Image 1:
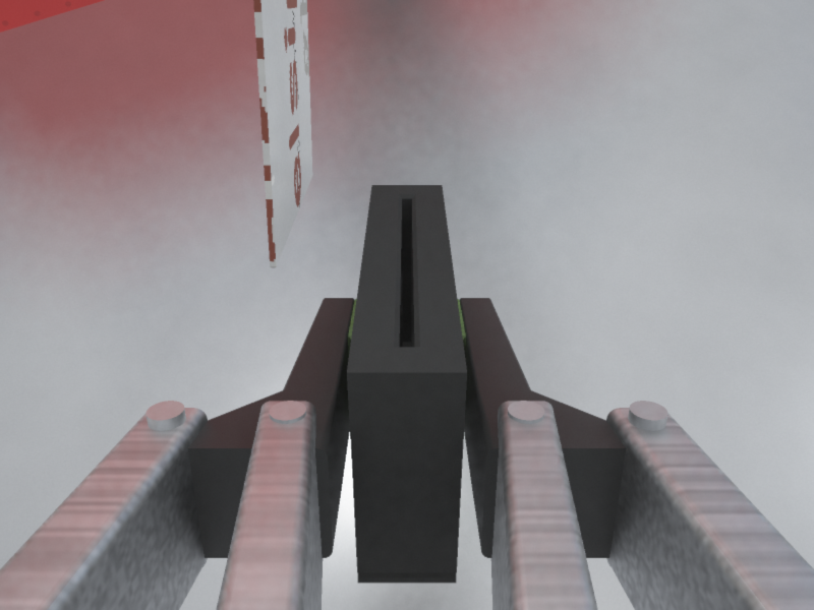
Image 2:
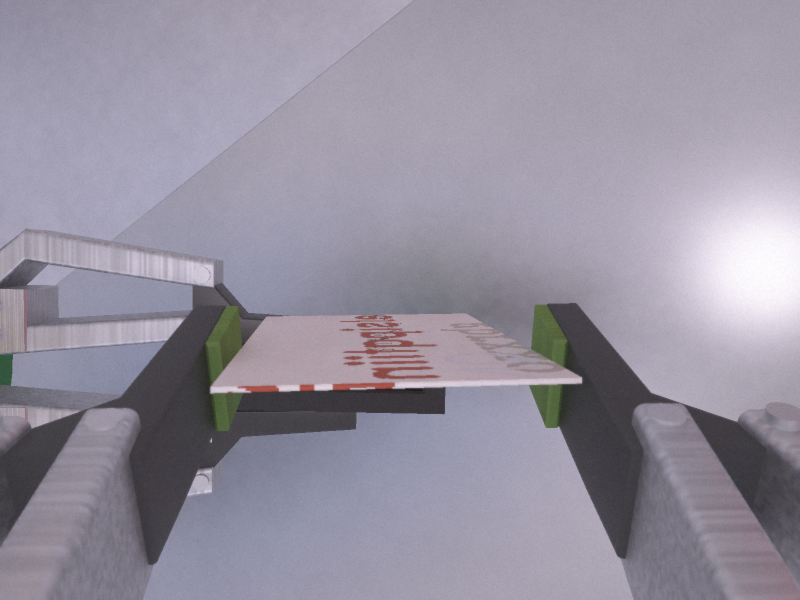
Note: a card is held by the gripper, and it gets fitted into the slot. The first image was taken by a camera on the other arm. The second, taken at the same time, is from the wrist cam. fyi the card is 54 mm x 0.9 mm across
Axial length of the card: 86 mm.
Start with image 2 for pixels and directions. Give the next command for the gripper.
Tilt the card's back end 4.9° left, pivoting on its tip. Move the card 12 mm left and 19 mm down in the image. Then guide it straight in.
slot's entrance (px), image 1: (407, 254)
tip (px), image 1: (295, 213)
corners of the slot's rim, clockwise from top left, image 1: (402, 196), (411, 196), (414, 342), (399, 342)
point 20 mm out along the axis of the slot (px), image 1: (407, 132)
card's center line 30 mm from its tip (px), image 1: (287, 30)
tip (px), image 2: (367, 316)
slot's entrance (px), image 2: (323, 385)
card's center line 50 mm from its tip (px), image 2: (382, 345)
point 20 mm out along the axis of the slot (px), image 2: (315, 401)
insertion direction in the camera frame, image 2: [-0.02, -0.06, 1.00]
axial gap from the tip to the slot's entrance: 2 mm
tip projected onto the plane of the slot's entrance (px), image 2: (368, 315)
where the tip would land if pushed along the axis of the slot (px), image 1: (296, 225)
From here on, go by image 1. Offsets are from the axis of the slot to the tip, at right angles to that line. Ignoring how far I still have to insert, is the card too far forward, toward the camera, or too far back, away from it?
It's too far back.
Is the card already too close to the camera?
No
